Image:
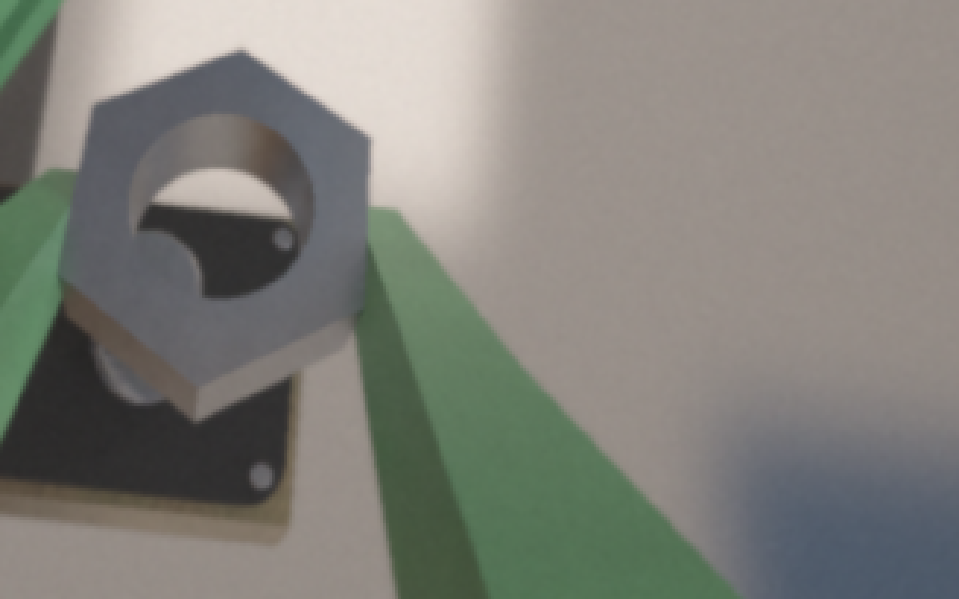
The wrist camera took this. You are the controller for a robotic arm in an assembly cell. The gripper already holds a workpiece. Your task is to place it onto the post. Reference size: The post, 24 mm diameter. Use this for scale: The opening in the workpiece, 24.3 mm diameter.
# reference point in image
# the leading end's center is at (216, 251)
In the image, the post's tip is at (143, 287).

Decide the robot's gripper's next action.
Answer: Shift the workpiece 12.4 mm to the left and 14.8 mm toward the top of the picture. Then push it straight on.
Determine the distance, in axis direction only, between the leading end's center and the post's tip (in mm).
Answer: 71.8 mm
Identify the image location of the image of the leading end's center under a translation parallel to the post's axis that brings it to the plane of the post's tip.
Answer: (201, 368)
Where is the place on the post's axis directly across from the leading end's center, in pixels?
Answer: (138, 149)
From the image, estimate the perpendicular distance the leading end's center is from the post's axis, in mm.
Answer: 19.3 mm
